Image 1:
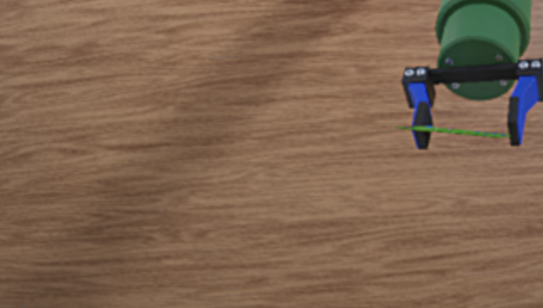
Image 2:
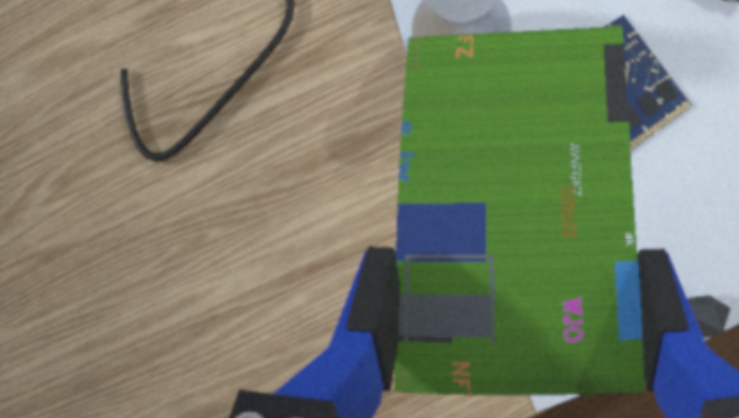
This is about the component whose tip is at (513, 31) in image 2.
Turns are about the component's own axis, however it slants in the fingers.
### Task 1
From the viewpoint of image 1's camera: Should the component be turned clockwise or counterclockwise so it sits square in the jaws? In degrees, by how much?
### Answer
7.8 deg counterclockwise

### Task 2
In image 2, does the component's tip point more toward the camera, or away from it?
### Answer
Away
